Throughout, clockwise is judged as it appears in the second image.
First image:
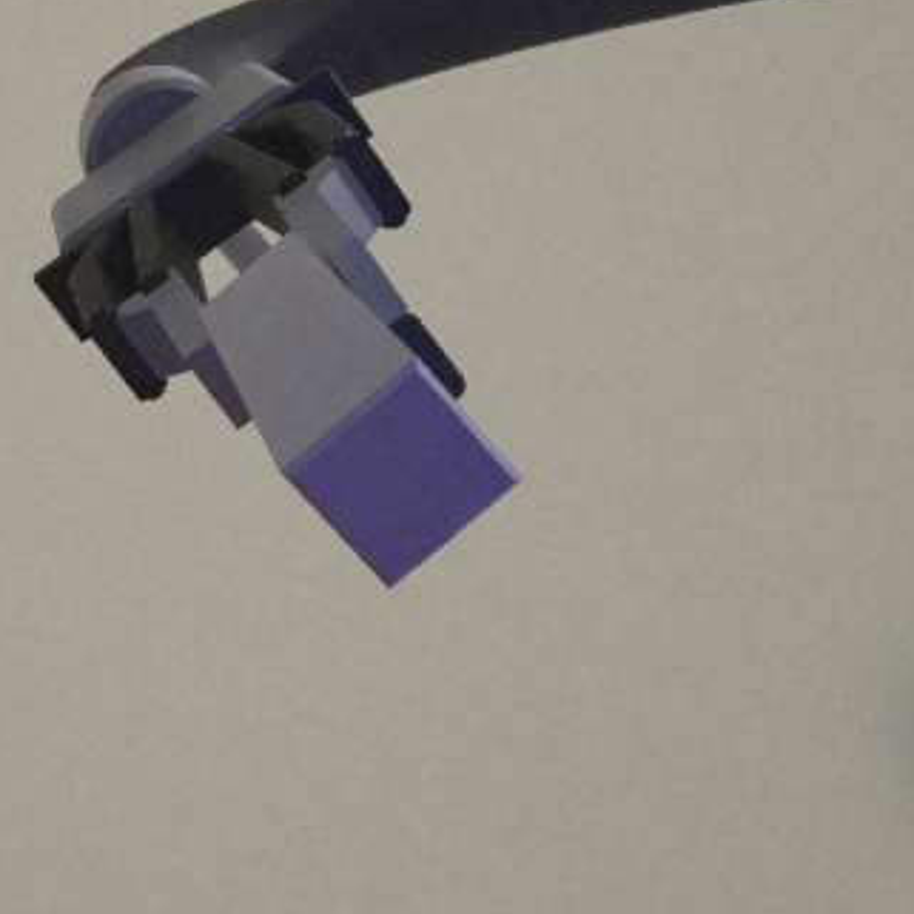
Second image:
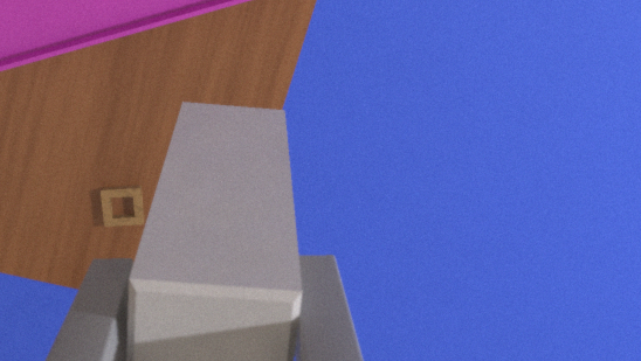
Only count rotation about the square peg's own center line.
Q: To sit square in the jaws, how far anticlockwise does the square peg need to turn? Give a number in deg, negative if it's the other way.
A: 6

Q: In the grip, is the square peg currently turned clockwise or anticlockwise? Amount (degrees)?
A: 6° clockwise
